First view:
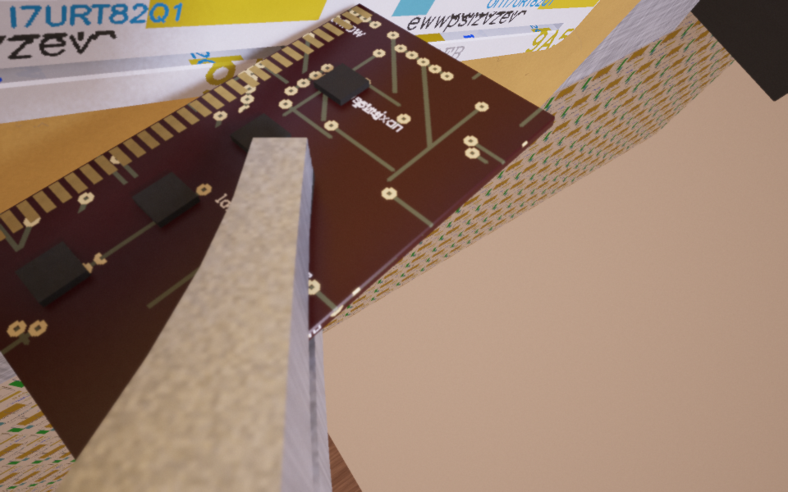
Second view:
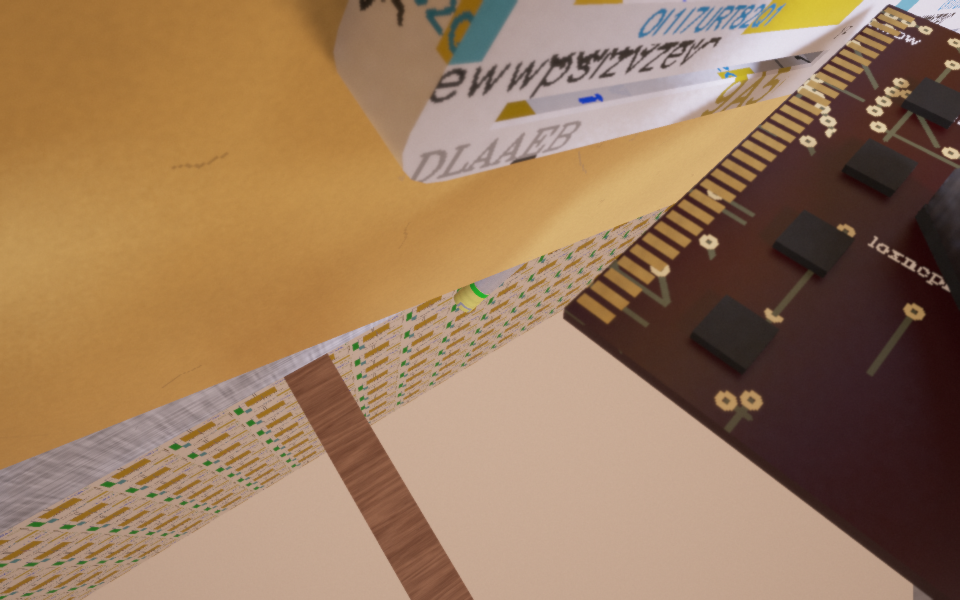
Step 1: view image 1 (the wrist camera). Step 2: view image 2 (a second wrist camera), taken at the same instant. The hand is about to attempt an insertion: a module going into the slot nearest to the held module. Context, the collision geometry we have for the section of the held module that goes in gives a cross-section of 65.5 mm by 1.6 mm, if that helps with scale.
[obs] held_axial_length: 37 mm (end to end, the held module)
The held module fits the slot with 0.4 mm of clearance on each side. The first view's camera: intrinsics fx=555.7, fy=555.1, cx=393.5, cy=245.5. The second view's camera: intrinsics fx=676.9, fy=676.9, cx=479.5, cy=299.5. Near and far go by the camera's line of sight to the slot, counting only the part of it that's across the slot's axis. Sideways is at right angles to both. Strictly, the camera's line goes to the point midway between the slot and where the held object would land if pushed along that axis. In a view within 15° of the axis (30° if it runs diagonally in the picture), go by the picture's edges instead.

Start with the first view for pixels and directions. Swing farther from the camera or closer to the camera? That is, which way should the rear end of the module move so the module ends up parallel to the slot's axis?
Farther
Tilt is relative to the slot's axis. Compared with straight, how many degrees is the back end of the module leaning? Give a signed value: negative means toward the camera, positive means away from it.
-14°
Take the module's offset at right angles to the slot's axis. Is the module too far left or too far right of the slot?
right
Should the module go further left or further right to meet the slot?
left
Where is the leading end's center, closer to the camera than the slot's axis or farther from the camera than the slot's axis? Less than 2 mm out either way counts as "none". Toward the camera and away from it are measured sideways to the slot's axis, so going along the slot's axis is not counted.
none
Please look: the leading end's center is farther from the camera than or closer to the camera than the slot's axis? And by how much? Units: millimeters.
0.9 mm farther
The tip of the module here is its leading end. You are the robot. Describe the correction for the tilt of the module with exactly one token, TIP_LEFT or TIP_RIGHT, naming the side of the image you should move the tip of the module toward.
TIP_RIGHT
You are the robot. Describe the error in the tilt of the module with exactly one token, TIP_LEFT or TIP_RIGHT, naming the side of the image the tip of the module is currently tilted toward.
TIP_LEFT
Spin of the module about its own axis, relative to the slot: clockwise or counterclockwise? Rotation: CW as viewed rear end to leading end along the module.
Counterclockwise
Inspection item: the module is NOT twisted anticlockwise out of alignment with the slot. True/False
False
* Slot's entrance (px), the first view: (150, 64)
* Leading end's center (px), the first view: (184, 109)
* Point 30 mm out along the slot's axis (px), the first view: (257, 242)
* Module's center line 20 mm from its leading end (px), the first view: (279, 188)
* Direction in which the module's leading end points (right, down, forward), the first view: [-0.72, -0.57, 0.39]
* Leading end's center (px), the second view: (751, 133)
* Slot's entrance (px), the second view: (704, 79)
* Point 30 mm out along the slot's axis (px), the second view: (885, 295)
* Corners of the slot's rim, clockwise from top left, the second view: (512, 105), (824, 52), (811, 64), (498, 125)
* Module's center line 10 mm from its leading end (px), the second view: (835, 179)
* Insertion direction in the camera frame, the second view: [-0.54, -0.81, 0.22]
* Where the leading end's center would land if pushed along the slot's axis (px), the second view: (707, 80)
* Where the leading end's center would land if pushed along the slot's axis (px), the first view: (158, 66)
